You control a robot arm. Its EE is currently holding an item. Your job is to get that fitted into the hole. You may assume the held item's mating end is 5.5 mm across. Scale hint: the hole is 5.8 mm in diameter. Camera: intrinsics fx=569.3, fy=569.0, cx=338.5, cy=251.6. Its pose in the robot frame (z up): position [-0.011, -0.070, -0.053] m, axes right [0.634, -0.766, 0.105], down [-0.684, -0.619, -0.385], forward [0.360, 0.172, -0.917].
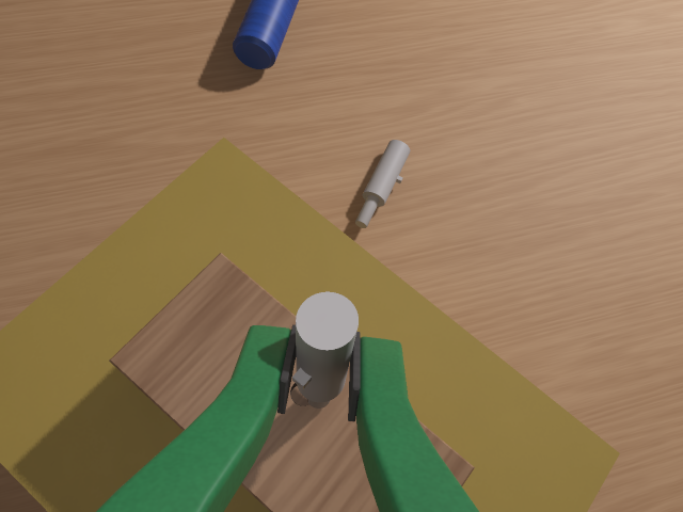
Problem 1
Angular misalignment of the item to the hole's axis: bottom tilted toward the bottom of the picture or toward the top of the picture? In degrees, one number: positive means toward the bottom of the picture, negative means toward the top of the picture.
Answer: 8
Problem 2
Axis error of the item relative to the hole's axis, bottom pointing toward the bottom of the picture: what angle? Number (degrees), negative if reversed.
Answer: 8
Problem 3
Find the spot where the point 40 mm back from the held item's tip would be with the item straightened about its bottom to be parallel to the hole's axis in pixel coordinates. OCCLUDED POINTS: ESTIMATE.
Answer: [336, 359]
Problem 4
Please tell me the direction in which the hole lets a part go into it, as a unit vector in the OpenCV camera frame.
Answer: [-0.11, 0.39, 0.92]
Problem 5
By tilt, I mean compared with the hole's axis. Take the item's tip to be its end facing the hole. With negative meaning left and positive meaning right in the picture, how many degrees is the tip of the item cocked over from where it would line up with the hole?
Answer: 2°
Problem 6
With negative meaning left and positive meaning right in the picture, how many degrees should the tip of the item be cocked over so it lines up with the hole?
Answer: -2°
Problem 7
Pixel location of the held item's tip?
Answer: [318, 396]
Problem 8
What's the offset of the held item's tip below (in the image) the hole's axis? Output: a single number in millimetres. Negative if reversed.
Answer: 1
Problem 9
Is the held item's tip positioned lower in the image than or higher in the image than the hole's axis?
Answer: Lower
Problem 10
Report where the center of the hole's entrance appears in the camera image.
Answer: [303, 392]
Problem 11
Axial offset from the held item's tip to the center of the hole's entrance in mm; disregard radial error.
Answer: Can't tell exactly from nearly end-on: about 0 to 11 mm. A side view would settle it.
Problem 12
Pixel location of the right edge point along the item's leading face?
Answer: [330, 396]
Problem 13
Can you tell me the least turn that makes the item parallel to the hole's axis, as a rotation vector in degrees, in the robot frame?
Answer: [7, -5, 0]
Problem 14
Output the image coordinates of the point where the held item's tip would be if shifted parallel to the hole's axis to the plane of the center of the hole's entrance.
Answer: [318, 397]
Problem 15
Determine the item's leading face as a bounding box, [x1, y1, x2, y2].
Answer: [306, 385, 330, 408]
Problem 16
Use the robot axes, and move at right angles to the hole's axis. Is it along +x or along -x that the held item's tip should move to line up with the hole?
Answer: -x
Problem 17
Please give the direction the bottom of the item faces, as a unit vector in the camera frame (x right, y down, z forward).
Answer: [-0.06, 0.51, 0.86]
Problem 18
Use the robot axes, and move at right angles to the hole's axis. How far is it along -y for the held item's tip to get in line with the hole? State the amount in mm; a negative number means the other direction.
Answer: -3
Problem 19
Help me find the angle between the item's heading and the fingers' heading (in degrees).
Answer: 53 deg
